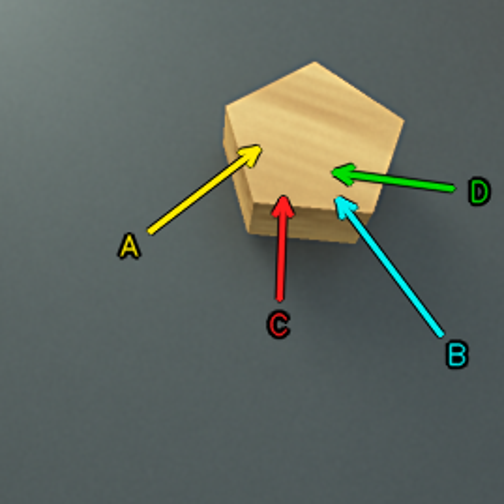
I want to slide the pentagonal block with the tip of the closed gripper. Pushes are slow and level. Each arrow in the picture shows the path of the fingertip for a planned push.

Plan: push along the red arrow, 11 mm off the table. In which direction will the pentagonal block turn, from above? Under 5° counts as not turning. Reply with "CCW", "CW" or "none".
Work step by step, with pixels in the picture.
The push goes from (279, 298) to (283, 199).
In the picture, it goes mostly up.
The center of mass is at (308, 156).
The push's line passes left of the center of mass.
Pushing up, left of the center of mass, turns it clockwise.
Answer: CW
